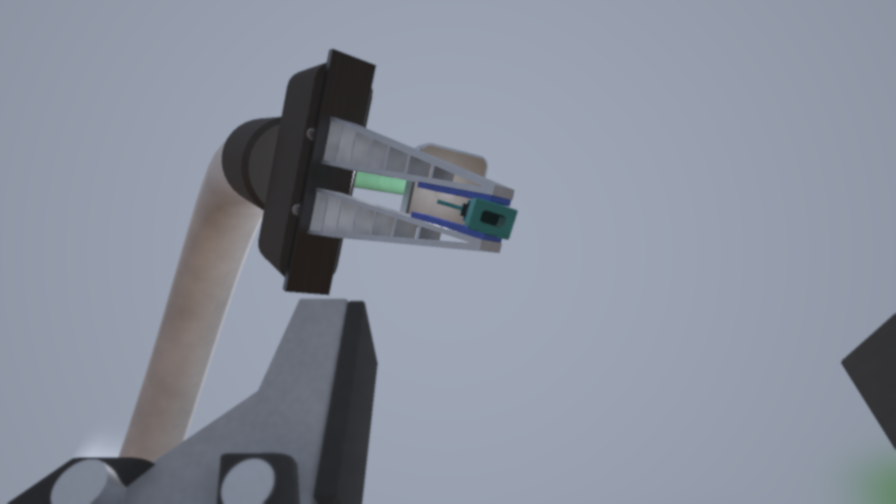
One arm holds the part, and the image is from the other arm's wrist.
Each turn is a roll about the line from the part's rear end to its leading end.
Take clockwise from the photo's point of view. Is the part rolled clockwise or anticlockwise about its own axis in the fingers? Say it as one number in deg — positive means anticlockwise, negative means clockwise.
-4
